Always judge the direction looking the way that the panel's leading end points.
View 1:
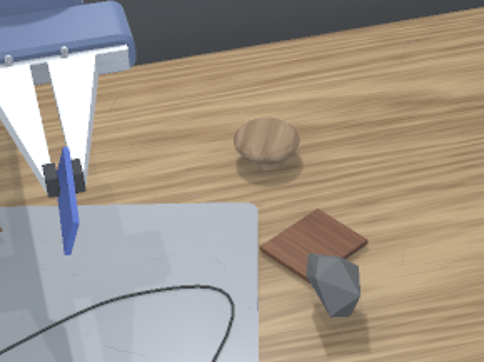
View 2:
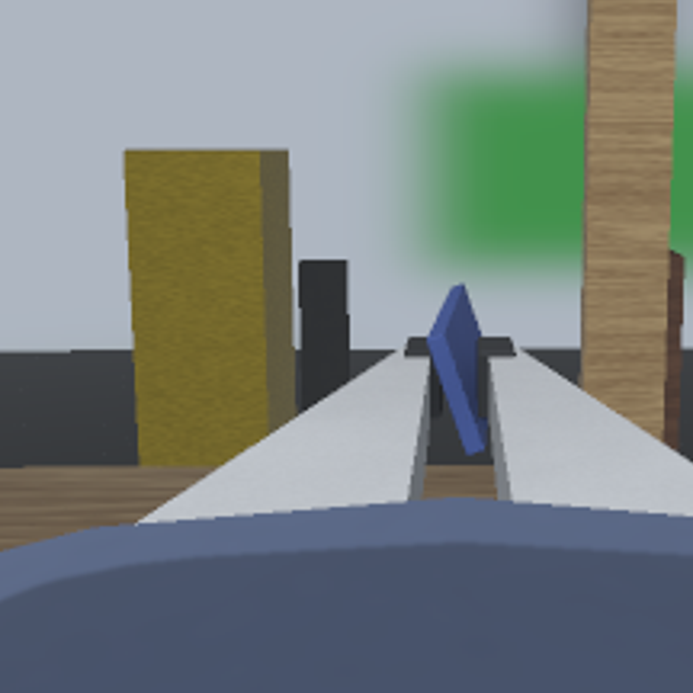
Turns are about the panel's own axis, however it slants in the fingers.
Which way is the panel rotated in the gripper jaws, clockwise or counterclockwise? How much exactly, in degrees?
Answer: 19° counterclockwise
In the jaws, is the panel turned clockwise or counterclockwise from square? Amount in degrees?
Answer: 19° counterclockwise
